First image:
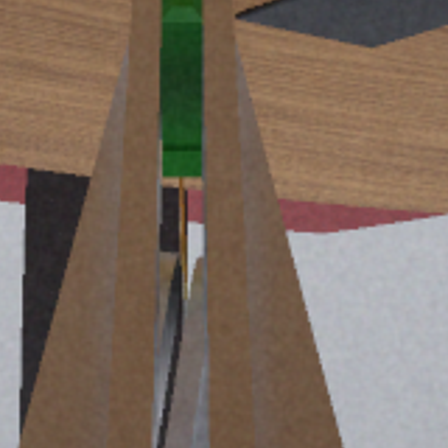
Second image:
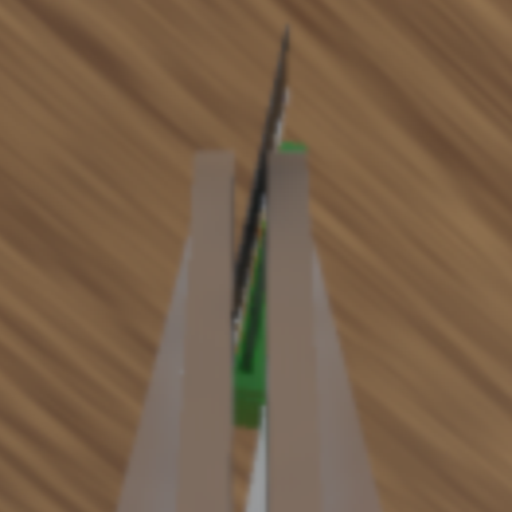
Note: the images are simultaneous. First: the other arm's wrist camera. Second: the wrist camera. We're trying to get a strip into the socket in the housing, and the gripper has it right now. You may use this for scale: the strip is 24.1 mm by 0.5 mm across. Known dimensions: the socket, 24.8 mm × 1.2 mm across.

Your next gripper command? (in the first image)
Shift the strip 3.0 mm away from the viewer. Then push it straight in.
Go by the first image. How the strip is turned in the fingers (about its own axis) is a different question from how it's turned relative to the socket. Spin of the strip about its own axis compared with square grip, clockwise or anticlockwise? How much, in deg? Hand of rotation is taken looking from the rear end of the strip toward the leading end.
11 degrees clockwise
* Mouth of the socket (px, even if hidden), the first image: [181, 103]
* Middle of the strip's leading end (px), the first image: [183, 220]
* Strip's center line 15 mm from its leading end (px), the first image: [182, 282]
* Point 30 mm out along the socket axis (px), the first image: [181, 242]
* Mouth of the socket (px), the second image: [264, 262]
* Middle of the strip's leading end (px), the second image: [258, 235]
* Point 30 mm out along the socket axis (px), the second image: [266, 181]
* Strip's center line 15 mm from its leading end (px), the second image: [259, 190]
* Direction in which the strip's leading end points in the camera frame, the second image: [-0.01, 0.43, 0.91]
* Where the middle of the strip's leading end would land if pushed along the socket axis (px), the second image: [257, 288]
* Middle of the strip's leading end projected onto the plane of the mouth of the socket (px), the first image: [183, 118]
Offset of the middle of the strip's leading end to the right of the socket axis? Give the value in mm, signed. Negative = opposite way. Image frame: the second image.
-0.7
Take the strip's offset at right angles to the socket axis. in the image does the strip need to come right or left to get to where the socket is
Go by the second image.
right
